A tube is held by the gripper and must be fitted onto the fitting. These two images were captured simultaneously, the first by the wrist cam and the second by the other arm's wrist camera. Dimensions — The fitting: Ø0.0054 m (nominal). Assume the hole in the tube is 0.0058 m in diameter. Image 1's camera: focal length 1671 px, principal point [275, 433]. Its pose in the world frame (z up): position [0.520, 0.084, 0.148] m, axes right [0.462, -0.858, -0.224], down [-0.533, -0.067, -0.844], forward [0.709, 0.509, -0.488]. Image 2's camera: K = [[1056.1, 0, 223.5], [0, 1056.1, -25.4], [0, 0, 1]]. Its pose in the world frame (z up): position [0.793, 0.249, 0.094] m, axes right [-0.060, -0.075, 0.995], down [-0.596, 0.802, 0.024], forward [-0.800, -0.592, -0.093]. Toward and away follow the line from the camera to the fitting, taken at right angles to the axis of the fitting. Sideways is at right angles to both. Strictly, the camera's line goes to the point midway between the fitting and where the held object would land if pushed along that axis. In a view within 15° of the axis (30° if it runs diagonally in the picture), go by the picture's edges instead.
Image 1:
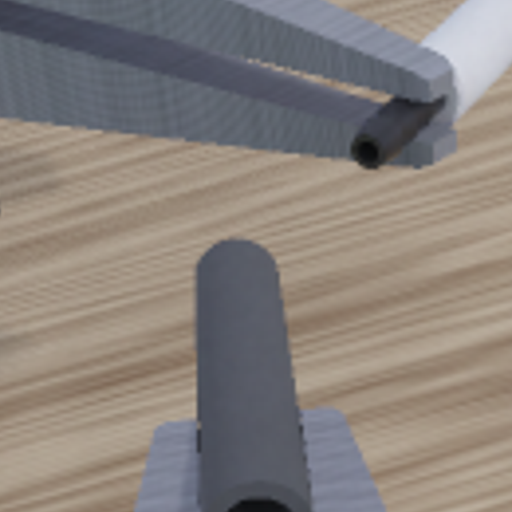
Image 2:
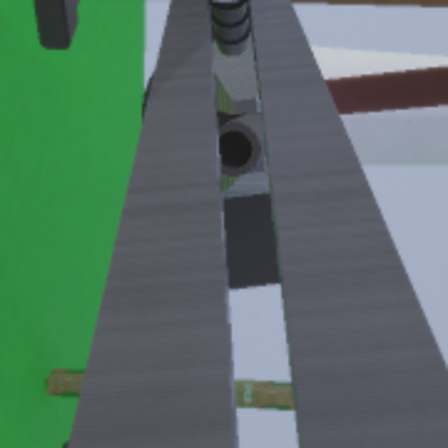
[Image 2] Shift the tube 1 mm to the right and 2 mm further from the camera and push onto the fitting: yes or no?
No. Tilt the tube's rear end 7° to the left and 31° nearer to the camera, pivoting on its leading end. Then make that move, and guide it straight on.
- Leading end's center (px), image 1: [236, 277]
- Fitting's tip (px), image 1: [367, 152]
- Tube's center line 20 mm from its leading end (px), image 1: [243, 361]
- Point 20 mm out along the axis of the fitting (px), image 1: [285, 234]
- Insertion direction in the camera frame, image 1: [0.46, -0.54, 0.71]
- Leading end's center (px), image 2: [233, 149]
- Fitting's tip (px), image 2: [232, 43]
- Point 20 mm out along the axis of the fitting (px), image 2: [239, 115]
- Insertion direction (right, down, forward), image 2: [-0.06, -0.60, -0.80]
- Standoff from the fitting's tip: 27 mm
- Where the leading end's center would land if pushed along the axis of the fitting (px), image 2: [224, 55]
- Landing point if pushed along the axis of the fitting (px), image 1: [353, 161]
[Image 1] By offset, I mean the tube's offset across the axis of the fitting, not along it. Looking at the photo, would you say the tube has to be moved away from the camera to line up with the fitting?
No
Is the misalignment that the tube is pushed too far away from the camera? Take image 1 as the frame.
Yes
